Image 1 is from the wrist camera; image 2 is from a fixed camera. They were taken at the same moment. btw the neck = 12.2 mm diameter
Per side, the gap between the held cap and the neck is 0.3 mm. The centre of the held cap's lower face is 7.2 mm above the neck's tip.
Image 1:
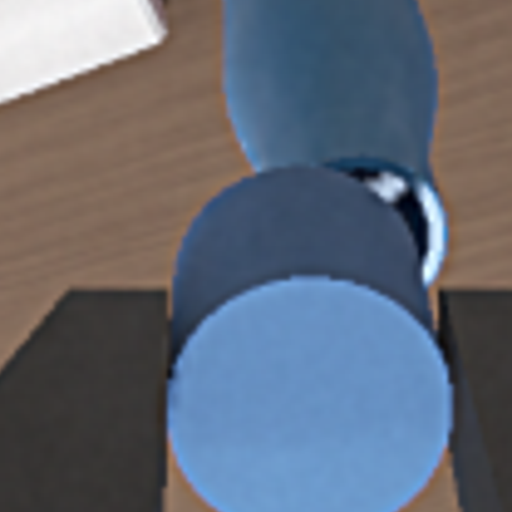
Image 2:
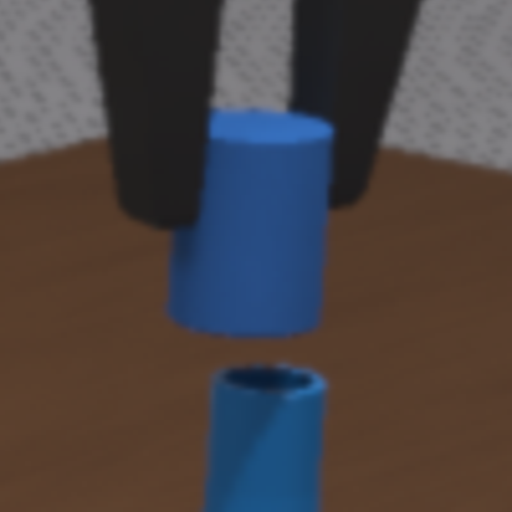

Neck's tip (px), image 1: (357, 238)
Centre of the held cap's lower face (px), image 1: (297, 283)
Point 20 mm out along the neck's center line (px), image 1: (376, 349)
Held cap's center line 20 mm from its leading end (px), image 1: (308, 405)
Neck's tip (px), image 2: (268, 379)
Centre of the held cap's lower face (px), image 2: (243, 319)
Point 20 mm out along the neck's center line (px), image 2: (279, 196)
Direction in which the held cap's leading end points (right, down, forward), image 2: [-0.05, 0.96, 0.27]
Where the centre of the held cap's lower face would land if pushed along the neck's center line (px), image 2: (239, 385)
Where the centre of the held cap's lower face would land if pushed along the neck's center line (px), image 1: (293, 246)
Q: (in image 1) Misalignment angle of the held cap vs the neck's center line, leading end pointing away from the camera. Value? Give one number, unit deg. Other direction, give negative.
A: 0.0
